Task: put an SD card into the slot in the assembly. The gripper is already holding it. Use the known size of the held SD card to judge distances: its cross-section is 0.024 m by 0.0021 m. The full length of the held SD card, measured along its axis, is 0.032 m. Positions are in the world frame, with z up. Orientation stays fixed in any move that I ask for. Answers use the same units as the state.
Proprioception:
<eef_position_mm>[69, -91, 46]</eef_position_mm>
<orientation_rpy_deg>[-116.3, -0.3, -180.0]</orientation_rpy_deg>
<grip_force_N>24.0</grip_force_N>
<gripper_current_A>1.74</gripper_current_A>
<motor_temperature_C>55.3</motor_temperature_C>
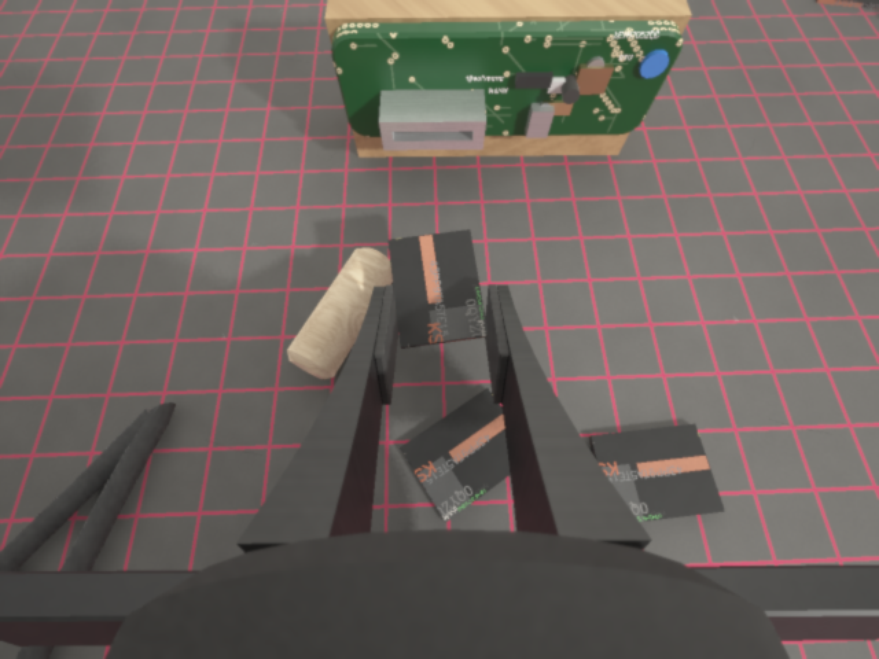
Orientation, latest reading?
[-116.3, -0.3, -180.0]
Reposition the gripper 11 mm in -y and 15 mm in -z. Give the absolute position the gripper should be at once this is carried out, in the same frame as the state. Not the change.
[69, -102, 31]
